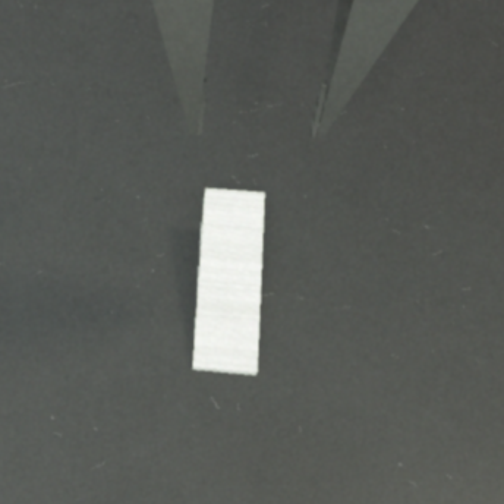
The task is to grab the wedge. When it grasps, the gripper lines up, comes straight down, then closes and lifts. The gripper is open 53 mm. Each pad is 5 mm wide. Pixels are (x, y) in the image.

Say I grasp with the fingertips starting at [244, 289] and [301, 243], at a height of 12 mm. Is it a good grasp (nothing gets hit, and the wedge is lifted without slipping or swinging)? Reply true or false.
false
